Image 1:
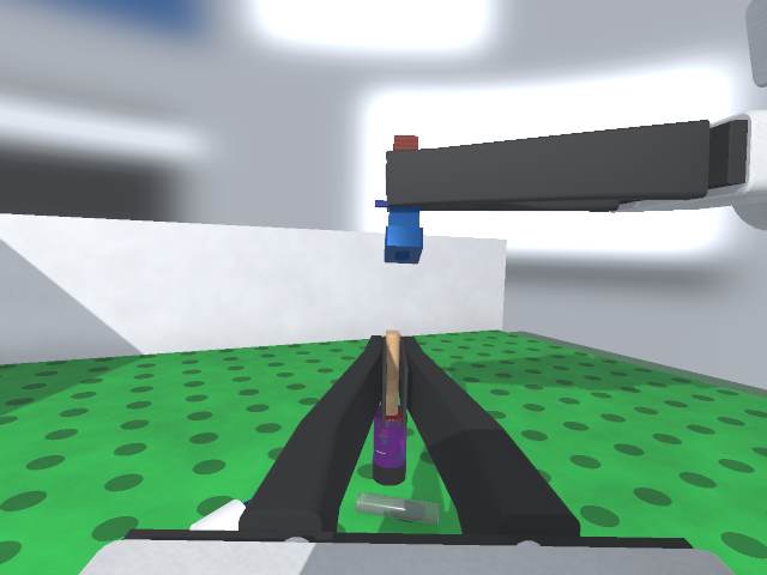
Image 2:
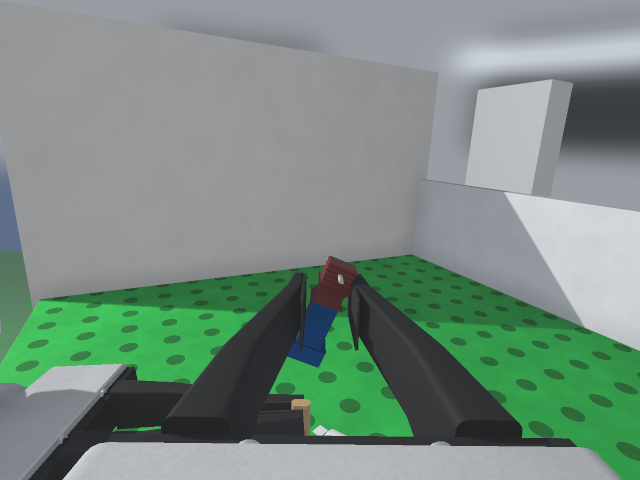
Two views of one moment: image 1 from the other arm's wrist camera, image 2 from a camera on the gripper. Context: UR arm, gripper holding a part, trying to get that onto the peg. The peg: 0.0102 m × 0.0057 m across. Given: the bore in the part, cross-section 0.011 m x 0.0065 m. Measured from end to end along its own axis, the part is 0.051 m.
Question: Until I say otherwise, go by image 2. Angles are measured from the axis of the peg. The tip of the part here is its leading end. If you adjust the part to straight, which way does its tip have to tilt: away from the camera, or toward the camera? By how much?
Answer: Toward the camera, 1.7 degrees

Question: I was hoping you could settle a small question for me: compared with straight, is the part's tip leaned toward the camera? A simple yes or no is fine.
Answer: No

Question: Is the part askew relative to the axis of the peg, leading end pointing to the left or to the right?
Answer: left

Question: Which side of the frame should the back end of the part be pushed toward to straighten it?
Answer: Left

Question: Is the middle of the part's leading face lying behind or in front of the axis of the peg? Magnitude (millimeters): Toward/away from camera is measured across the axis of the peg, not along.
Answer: 2.9 mm in front

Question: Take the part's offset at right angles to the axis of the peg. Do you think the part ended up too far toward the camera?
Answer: Yes

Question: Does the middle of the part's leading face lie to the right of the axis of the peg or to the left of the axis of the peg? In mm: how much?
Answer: 0.2 mm left
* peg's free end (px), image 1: (392, 332)
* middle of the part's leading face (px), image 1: (402, 255)
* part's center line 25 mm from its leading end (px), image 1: (403, 199)
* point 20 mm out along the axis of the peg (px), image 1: (394, 283)
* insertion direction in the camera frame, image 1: [-0.03, 0.99, 0.10]
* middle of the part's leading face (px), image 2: (301, 353)
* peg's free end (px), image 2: (301, 402)
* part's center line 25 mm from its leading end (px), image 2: (321, 311)
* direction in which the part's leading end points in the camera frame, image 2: [-0.39, 0.89, 0.25]
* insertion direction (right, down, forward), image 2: [-0.03, 0.97, 0.26]
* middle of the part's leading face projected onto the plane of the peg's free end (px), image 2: (300, 406)
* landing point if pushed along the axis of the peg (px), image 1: (400, 332)
